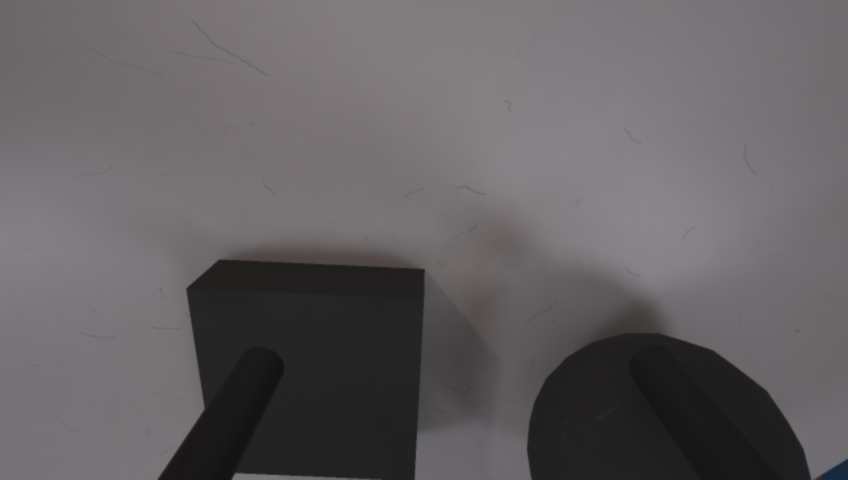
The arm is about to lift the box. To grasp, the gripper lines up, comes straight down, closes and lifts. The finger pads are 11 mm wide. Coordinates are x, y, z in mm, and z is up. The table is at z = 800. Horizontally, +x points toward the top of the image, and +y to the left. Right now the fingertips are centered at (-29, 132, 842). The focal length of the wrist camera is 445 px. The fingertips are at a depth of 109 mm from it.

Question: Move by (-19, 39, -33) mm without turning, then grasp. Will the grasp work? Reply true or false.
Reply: true
